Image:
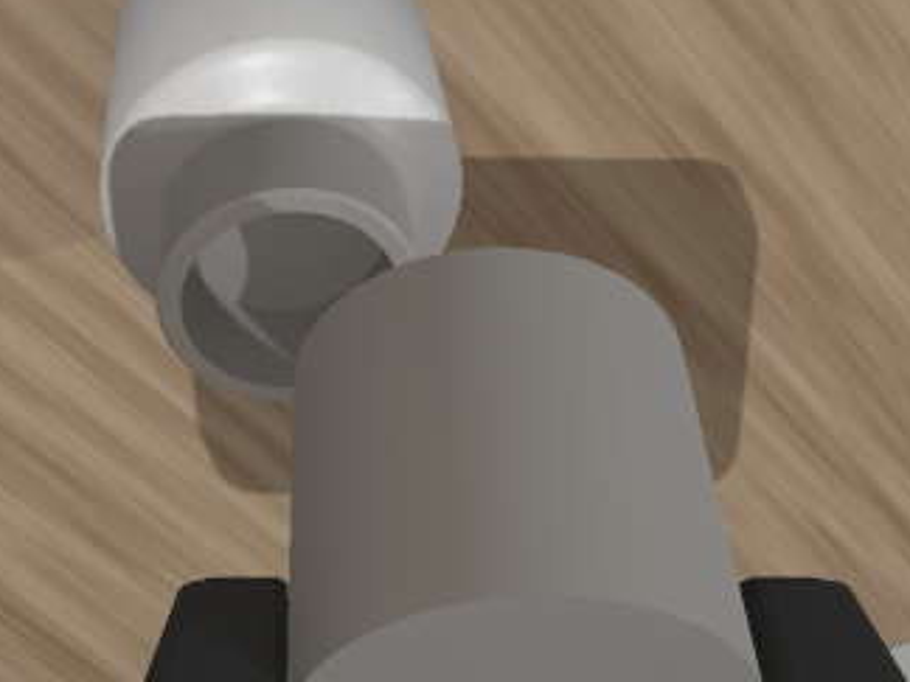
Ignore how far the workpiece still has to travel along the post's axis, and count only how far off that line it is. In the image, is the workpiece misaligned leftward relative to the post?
No
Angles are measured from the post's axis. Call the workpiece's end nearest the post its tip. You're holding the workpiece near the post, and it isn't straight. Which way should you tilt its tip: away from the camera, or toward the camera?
away
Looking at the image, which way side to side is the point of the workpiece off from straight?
Right
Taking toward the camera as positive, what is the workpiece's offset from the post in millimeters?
4.0 mm
